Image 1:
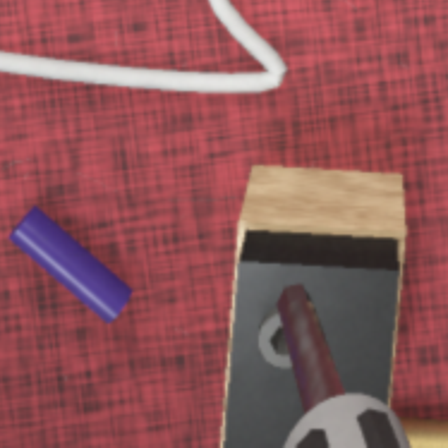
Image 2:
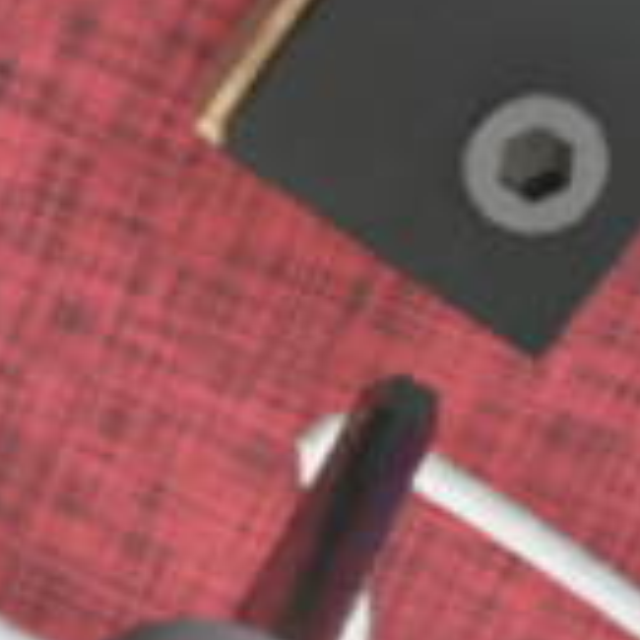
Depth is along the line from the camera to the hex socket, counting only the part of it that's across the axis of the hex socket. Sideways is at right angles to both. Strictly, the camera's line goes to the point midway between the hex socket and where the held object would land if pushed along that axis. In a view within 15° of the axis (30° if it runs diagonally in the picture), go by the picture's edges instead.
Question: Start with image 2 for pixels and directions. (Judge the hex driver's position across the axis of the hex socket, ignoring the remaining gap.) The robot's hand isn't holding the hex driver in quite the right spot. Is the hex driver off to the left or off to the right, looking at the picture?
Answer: It's off to the left.

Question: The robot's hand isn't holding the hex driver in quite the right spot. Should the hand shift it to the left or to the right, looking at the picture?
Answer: It should shift it to the right.

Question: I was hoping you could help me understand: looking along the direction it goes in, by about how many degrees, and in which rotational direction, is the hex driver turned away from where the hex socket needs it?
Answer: 6.5° counterclockwise

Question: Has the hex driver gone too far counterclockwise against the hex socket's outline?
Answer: Yes

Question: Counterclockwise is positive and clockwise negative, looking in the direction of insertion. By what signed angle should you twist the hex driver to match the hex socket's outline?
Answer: -6.5°

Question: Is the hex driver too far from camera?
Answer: Yes

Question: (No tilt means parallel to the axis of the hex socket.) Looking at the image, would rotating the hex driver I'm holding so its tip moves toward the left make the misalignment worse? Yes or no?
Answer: No
